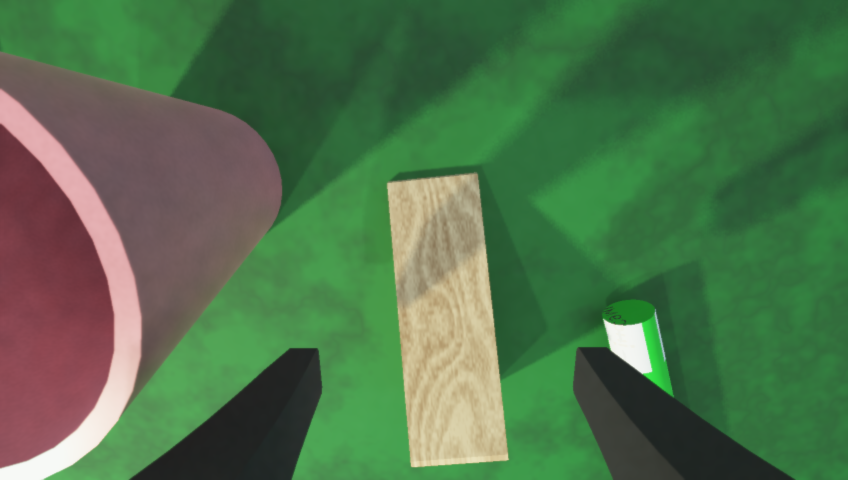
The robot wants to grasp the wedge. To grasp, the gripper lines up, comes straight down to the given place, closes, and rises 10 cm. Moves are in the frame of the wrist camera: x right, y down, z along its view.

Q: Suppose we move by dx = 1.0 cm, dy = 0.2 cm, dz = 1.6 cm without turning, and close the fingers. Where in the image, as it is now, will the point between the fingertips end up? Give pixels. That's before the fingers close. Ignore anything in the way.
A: (477, 361)

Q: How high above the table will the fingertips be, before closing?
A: 2.0 cm

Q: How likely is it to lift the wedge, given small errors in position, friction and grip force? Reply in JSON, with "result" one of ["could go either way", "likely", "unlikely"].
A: {"result": "likely"}

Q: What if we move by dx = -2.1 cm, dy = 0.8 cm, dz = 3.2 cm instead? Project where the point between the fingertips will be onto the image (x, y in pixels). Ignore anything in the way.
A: (381, 363)
